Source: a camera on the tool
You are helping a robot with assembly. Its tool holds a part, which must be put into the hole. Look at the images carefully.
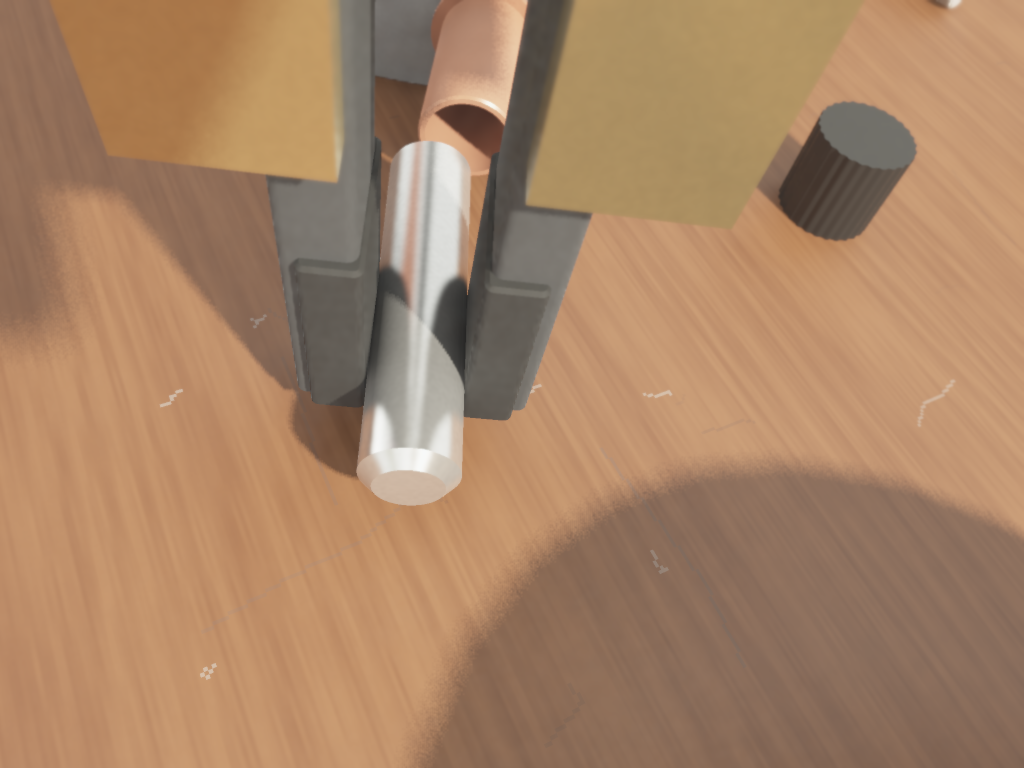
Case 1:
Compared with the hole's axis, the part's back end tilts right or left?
Right

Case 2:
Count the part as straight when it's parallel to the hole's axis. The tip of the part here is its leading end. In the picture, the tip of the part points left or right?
left

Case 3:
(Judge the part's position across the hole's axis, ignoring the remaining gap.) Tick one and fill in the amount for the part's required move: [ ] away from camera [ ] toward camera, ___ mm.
Toward camera, 1.6 mm

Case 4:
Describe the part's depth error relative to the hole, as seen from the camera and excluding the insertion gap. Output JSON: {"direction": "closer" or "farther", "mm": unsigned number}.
{"direction": "farther", "mm": 1.6}

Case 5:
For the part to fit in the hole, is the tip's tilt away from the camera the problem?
Yes

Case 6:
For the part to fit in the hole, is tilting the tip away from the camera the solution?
No
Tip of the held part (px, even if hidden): (431, 165)
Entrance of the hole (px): (467, 139)
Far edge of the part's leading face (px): (427, 186)
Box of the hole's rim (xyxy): [425, 103, 509, 171]
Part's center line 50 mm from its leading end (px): (412, 425)
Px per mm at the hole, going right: 6.0
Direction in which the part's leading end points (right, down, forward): [-0.01, -0.82, 0.58]
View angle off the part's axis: 41 deg
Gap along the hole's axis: 6.5 mm
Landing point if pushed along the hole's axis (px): (436, 139)
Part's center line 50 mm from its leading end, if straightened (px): (374, 425)
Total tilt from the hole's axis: 6 deg
